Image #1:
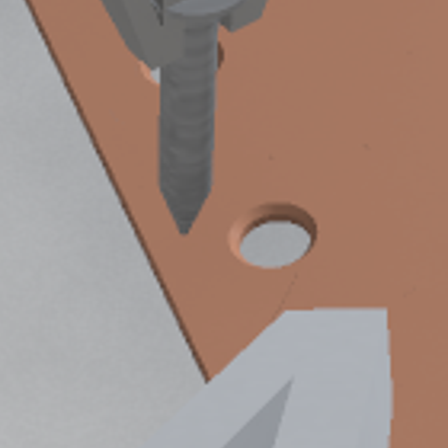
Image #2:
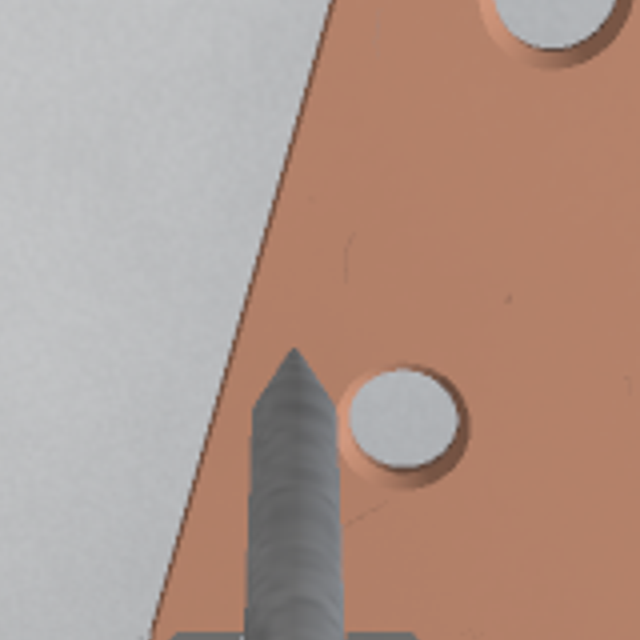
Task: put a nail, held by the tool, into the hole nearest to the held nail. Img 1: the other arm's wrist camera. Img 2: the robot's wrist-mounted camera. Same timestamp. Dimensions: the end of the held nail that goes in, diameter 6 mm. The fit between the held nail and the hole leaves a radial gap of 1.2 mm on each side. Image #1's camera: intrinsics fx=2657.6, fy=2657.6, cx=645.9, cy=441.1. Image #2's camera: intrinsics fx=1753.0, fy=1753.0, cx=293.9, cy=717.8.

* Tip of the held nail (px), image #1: (183, 232)
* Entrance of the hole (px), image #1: (273, 235)
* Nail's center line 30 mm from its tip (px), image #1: (188, 57)
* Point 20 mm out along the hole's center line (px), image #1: (248, 112)
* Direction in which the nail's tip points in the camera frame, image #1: [-0.16, 0.56, 0.82]
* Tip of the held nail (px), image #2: (294, 354)
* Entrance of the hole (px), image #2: (402, 427)
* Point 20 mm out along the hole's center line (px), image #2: (388, 542)
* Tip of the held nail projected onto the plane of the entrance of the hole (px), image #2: (296, 347)
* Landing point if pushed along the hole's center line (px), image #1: (186, 241)
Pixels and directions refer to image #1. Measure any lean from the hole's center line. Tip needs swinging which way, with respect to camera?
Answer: Toward the camera.
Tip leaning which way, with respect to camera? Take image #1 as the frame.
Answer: Away from the camera.
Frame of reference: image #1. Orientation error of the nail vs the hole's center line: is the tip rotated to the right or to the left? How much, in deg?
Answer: Left, 9°
